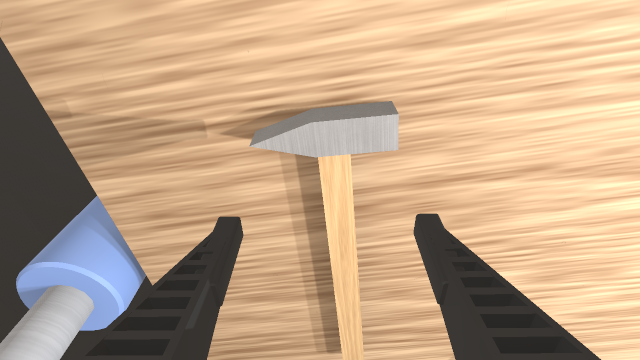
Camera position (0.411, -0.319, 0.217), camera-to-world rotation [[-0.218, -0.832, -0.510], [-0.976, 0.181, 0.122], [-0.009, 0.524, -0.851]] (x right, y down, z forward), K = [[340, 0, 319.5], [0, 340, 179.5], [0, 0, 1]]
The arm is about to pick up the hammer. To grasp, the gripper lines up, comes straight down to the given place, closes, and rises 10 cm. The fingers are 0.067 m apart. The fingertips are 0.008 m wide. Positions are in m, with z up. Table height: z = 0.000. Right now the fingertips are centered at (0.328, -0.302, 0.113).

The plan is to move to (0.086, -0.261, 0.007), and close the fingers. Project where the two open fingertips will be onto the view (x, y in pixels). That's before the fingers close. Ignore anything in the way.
(303, 345) and (368, 345)

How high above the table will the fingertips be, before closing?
0.007 m

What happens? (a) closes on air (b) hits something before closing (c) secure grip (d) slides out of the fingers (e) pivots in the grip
e

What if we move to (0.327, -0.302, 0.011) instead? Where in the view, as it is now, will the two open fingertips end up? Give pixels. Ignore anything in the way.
(274, 125) and (378, 123)

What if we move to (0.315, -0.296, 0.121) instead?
(233, 266) and (405, 264)

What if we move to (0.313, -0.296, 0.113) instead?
(239, 256) and (401, 254)

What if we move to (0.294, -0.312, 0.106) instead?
(289, 267) and (436, 266)
